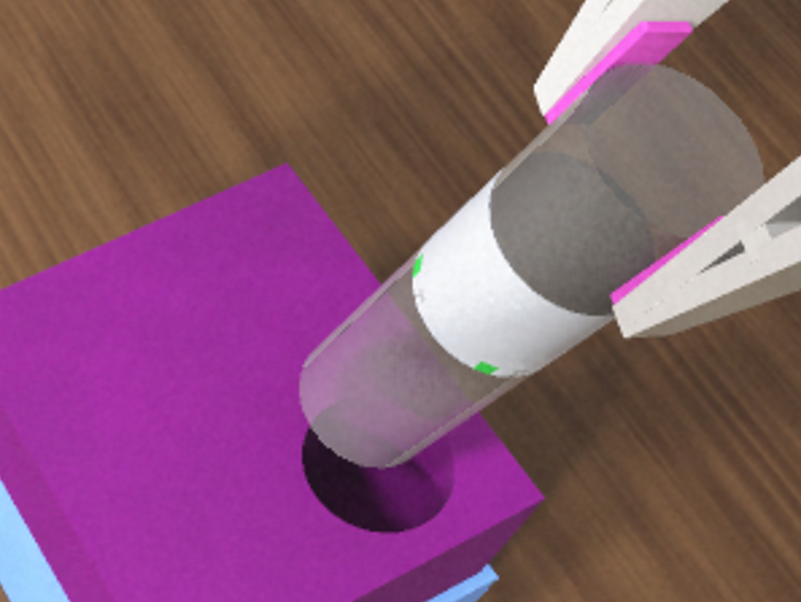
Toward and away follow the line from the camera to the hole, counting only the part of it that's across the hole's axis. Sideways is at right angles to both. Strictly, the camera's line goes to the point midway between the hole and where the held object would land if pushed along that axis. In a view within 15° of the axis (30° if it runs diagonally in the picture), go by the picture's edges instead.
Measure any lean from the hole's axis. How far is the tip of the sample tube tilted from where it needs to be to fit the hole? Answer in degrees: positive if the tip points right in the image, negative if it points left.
-14.3°

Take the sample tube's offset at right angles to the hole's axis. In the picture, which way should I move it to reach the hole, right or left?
right

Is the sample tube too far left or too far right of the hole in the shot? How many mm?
Left, 7 mm

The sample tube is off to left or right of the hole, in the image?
Left

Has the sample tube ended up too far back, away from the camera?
Yes

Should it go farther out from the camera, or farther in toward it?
Farther in toward the camera, 3 mm.
